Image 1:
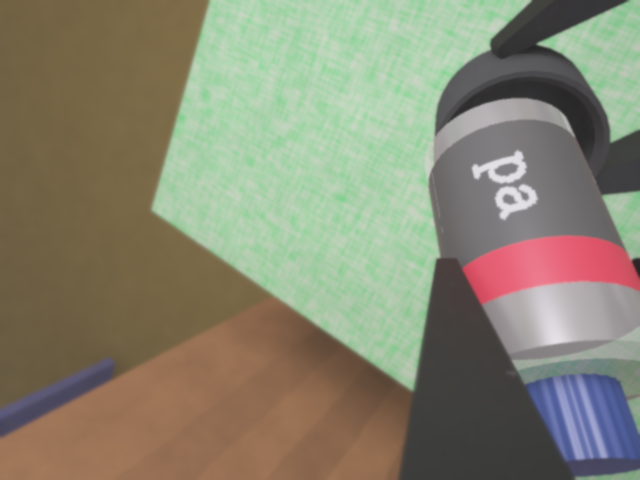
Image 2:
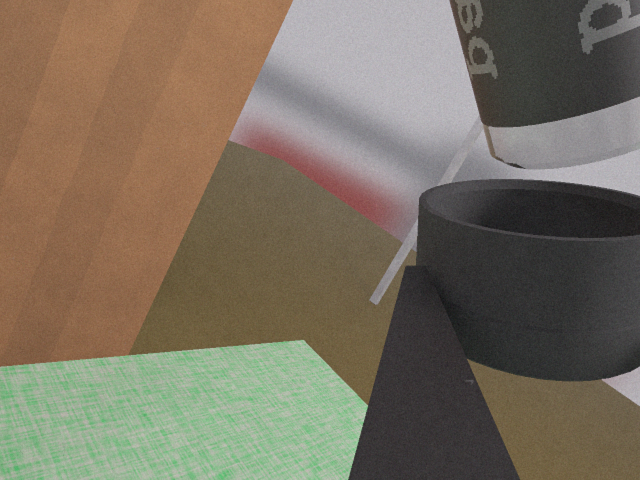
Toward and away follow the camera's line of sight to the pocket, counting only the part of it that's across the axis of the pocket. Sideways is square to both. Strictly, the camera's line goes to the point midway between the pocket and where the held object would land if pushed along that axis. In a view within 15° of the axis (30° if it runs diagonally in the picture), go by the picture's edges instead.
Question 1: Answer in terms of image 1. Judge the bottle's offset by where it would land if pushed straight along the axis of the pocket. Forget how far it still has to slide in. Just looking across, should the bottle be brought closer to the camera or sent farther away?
farther away

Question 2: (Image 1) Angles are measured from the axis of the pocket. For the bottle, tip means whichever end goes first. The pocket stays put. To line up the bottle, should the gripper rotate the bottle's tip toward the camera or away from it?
Rotate the tip 20° away from the camera.

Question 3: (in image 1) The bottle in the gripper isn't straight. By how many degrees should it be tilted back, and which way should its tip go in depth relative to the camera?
20°, tip away from the camera

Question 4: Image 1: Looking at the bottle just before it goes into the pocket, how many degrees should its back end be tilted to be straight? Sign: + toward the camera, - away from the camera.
+20°

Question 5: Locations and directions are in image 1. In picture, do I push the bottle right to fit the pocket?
Yes

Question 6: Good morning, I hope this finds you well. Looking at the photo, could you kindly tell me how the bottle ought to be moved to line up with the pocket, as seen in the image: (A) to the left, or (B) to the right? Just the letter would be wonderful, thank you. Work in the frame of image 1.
B

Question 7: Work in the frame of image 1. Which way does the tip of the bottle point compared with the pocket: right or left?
Left
